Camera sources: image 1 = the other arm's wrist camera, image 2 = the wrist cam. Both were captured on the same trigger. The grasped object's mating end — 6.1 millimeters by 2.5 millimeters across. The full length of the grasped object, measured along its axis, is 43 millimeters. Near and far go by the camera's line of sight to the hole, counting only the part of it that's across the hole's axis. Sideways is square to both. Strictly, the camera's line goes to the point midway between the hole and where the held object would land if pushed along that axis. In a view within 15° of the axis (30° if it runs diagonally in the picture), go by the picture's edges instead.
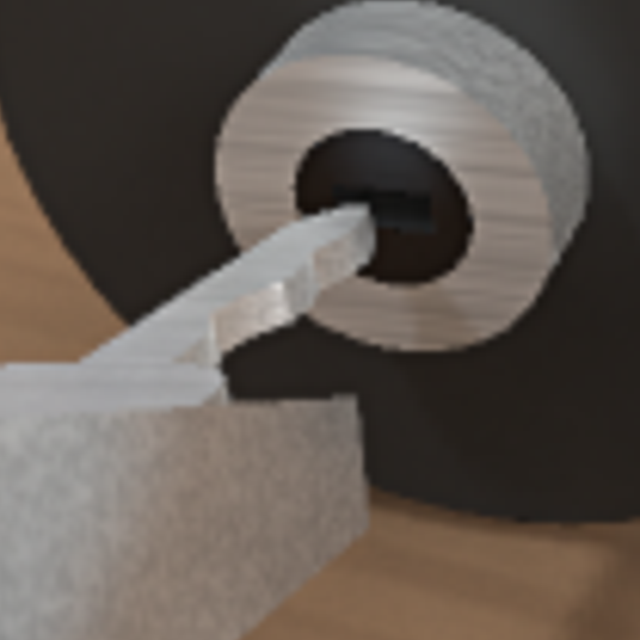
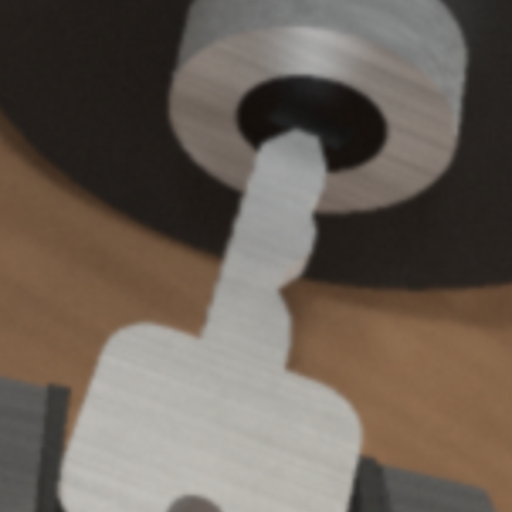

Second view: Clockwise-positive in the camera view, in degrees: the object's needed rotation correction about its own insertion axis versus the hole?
11°

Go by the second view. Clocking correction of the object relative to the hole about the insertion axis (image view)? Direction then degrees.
CW 11 deg

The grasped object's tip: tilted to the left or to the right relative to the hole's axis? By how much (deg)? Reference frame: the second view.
Right, 4°

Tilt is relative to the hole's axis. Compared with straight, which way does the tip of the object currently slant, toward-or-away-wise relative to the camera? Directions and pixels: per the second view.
Away from the camera
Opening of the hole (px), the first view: (383, 208)
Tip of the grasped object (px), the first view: (360, 224)
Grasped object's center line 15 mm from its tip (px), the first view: (221, 320)
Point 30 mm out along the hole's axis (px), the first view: (169, 505)
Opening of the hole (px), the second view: (311, 125)
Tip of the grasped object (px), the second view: (301, 145)
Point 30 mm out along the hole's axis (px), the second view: (253, 459)
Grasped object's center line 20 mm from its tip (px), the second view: (250, 324)
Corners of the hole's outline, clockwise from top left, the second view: (282, 99), (357, 131), (339, 150), (265, 119)
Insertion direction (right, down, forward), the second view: [0.17, -0.83, 0.54]
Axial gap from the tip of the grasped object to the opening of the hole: 2.4 mm
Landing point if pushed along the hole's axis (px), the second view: (306, 121)
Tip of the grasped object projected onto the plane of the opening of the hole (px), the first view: (374, 205)
